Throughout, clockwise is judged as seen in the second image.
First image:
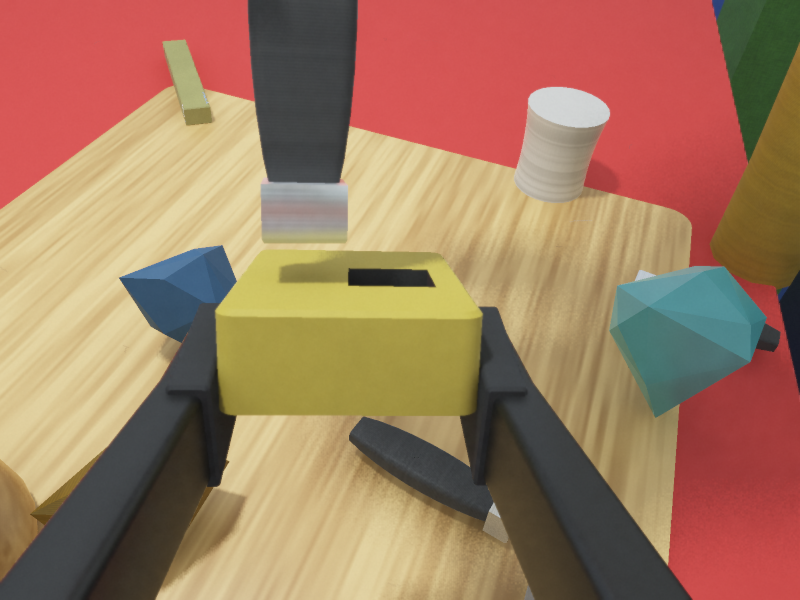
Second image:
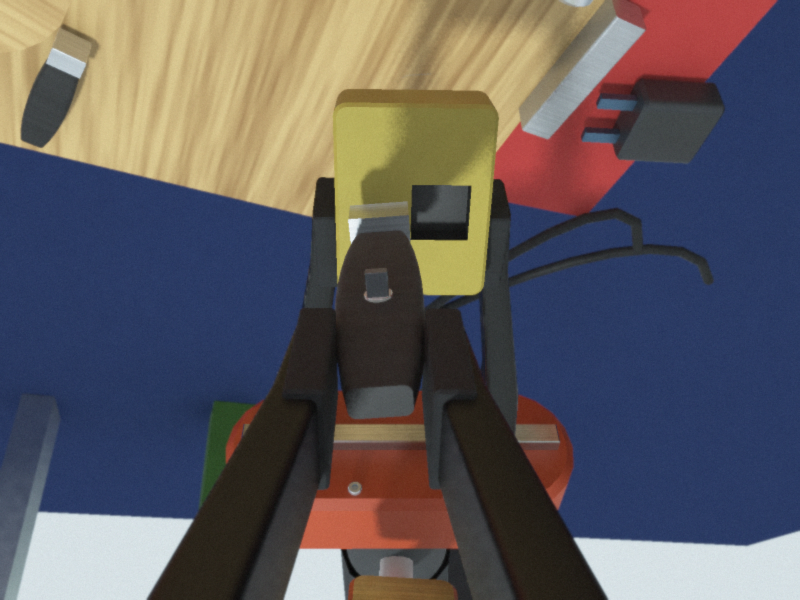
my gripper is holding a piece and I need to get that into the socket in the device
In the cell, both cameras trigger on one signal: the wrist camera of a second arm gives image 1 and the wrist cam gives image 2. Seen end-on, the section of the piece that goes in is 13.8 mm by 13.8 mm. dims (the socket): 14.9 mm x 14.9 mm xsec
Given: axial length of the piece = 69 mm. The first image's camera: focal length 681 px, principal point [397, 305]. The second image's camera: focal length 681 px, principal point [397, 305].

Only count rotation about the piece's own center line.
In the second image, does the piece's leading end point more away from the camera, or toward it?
Away
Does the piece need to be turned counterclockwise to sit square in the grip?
No
